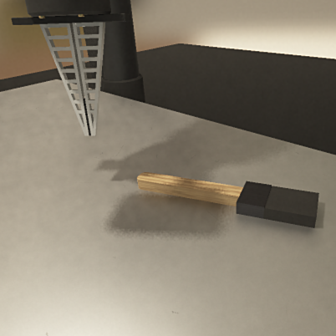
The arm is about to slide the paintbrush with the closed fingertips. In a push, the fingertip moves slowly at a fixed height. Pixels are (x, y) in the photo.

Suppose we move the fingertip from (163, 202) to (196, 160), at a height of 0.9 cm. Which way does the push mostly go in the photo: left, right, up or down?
up

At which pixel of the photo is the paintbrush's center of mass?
(236, 196)

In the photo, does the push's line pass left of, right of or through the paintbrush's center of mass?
Left of it

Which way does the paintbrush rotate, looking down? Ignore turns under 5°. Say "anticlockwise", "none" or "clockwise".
clockwise
